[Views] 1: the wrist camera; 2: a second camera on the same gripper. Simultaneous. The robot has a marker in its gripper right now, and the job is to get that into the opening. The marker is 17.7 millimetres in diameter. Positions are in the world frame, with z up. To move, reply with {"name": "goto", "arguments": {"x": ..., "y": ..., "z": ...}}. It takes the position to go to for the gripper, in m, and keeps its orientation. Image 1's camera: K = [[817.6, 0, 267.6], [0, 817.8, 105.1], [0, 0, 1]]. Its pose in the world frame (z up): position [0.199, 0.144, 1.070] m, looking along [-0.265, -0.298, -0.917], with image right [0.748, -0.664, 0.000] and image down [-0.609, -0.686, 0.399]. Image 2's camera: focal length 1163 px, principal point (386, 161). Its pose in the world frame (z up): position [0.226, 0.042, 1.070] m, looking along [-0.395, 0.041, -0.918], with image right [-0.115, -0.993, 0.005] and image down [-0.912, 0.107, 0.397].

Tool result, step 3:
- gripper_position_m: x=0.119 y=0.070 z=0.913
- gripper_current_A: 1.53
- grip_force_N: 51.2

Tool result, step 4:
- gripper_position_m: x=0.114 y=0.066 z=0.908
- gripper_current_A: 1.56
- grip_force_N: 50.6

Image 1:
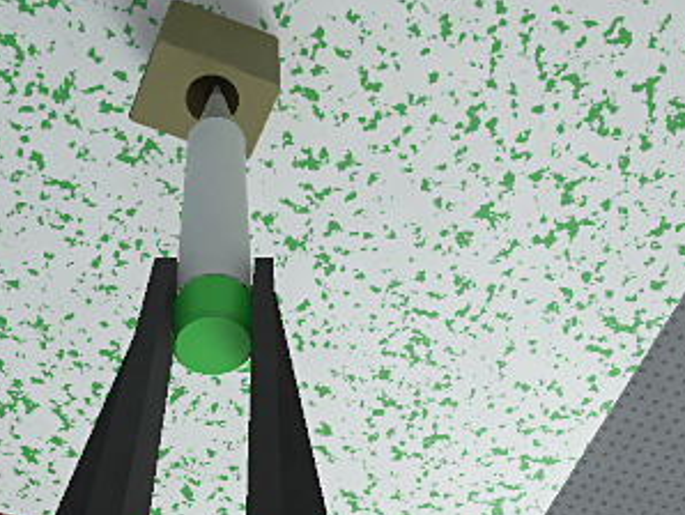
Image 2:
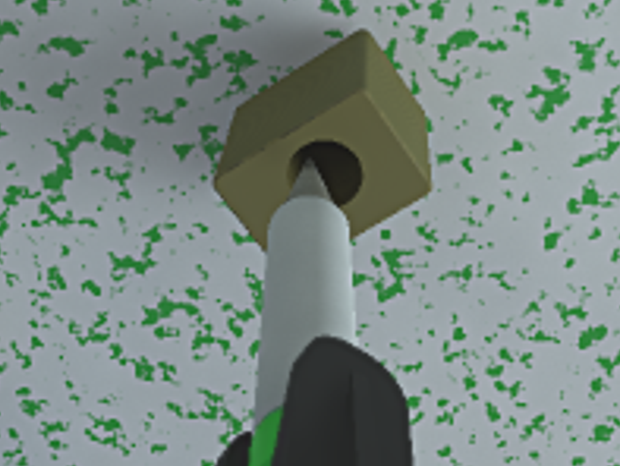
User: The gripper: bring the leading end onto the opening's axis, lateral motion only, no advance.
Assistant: {"name": "goto", "arguments": {"x": 0.109, "y": 0.063, "z": 0.908}}
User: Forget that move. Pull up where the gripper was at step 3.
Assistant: x=0.119 y=0.070 z=0.913
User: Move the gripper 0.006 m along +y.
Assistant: {"name": "goto", "arguments": {"x": 0.114, "y": 0.072, "z": 0.908}}
